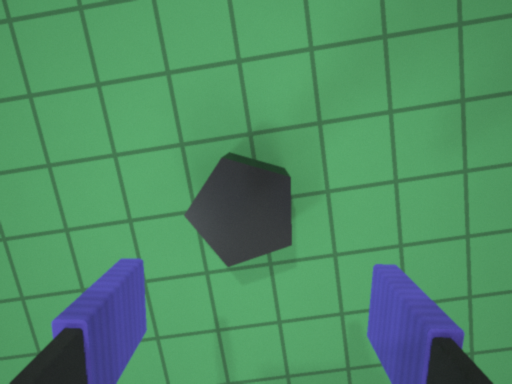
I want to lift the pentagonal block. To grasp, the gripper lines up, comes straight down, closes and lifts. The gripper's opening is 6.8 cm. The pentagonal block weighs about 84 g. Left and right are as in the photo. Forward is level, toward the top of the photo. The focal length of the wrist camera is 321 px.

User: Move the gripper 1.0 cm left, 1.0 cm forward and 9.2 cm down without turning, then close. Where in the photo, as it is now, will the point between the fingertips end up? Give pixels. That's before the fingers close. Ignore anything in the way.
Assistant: [241, 200]

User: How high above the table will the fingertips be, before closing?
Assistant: 1.9 cm

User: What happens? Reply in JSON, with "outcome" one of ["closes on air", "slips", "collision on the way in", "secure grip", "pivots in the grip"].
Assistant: {"outcome": "secure grip"}

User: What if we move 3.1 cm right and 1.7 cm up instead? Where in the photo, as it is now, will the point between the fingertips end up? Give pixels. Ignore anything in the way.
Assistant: [380, 335]

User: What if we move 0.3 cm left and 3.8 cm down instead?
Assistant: [251, 252]

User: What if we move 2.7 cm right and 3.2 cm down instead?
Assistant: [325, 258]
